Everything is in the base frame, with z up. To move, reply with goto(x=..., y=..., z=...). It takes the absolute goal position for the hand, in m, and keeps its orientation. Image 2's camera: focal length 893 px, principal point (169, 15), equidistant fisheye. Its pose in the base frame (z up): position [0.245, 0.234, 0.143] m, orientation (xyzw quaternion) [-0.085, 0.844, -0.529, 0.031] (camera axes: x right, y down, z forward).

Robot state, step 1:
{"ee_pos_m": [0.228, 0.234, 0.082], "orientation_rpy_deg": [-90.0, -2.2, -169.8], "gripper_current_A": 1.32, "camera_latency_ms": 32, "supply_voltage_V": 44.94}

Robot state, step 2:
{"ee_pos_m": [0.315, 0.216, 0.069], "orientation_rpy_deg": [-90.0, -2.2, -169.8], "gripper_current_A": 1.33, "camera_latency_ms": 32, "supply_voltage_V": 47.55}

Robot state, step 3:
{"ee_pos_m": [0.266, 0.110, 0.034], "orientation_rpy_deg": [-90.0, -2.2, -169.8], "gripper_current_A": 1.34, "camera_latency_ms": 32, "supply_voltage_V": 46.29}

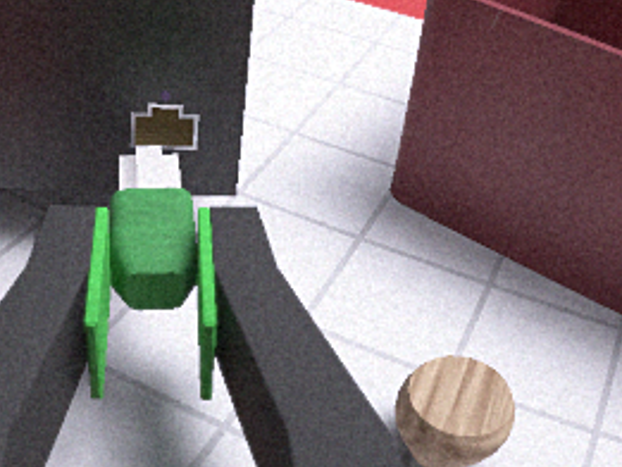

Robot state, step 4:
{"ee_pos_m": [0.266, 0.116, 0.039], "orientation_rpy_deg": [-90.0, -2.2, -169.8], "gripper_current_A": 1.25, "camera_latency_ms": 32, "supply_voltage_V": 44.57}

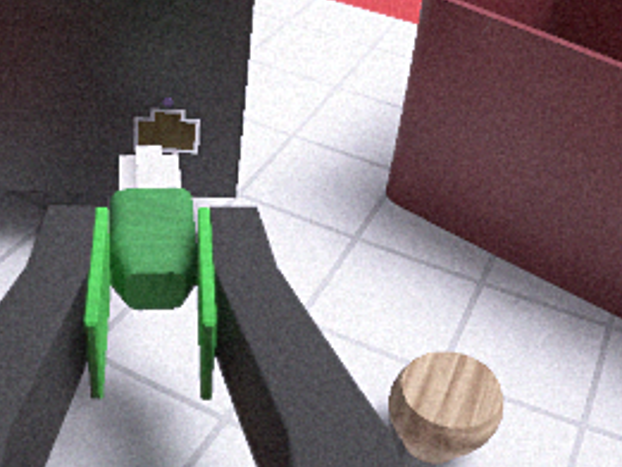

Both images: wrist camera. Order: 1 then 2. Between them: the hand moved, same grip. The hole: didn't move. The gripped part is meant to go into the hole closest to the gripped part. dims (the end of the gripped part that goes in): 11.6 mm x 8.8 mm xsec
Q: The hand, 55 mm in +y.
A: goto(x=0.266, y=0.171, z=0.039)
